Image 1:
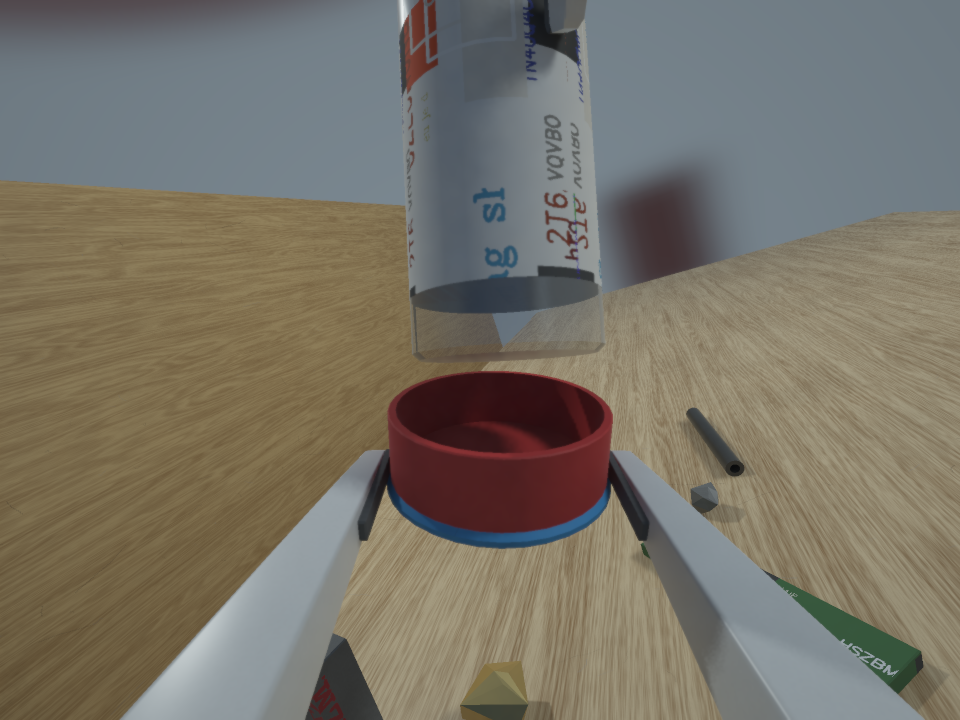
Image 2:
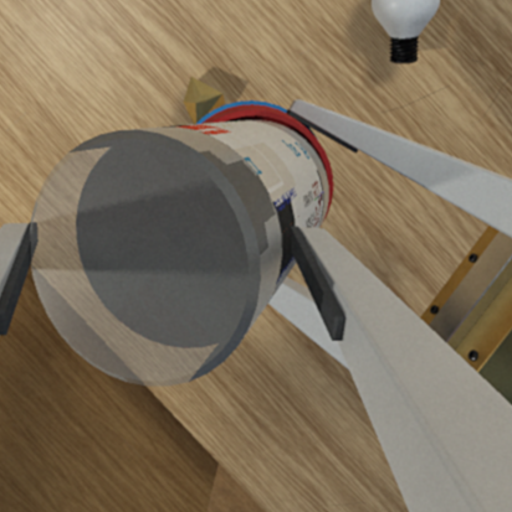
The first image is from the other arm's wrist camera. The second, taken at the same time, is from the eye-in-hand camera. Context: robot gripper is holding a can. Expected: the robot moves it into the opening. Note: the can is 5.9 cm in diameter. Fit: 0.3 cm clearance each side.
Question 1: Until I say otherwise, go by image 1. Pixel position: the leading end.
[508, 357]
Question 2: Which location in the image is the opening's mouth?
[499, 404]
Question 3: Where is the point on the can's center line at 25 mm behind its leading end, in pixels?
[503, 277]
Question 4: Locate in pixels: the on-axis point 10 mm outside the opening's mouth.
[499, 374]
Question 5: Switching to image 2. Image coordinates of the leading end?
[256, 188]
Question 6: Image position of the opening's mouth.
[253, 186]
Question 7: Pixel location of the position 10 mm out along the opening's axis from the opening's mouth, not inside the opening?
[255, 192]
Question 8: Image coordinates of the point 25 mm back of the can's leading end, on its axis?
[241, 197]
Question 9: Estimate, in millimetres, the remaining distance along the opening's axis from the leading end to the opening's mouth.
15.2 mm
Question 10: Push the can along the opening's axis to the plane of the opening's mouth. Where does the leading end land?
[254, 180]
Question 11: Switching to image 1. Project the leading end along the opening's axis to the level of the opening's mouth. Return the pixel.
[506, 402]
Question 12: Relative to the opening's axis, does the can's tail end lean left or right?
Left
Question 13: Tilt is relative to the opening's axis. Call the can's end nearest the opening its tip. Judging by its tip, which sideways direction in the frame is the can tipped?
Right
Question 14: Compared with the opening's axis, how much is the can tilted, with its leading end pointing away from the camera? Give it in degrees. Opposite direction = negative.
-19.0
